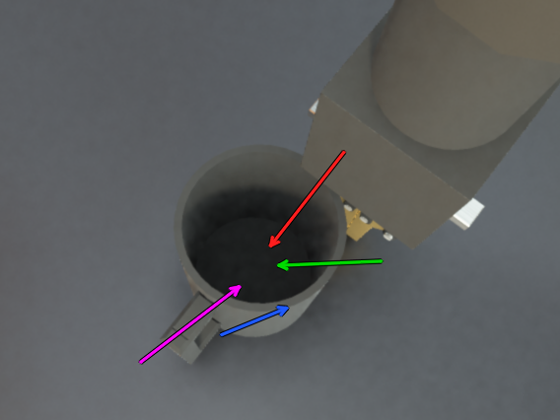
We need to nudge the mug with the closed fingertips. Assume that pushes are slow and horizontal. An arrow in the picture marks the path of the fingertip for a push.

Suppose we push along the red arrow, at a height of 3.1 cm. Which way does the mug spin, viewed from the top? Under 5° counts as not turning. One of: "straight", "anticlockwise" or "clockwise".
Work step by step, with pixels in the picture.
The push goes from [343, 152] to [270, 245].
In the picture, it goes mostly down.
The center of mass is at [248, 266]. Projected to the push's height, it's at [247, 271].
The push's line passes through the center of mass.
Pushing down, through the center of mass, slides it with almost no turn.
Answer: straight
